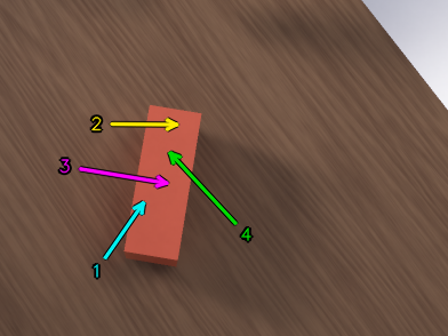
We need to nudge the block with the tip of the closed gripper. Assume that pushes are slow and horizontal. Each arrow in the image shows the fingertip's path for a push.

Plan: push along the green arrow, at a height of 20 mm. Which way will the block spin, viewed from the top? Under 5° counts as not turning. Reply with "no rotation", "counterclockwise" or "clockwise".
counterclockwise
